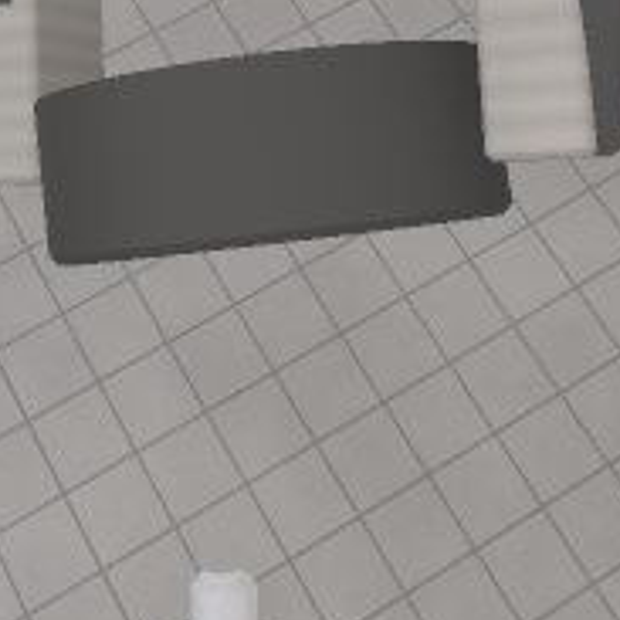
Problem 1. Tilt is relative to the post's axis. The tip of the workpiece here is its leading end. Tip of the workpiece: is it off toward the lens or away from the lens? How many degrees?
Toward the lens, 2°

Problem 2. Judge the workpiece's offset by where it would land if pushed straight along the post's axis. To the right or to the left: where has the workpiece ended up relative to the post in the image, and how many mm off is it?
To the right, 5.7 mm

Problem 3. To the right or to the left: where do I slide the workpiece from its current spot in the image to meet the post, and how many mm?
To the left, 5.7 mm

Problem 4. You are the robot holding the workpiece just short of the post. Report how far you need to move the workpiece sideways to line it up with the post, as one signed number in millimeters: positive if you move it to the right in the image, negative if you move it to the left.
-5.7 mm

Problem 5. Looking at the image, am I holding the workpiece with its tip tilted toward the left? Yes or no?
No

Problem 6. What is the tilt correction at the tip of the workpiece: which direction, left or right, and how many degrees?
Left, 4°

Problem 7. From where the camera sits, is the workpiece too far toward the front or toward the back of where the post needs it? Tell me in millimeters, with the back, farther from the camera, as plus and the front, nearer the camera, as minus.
+8.8 mm
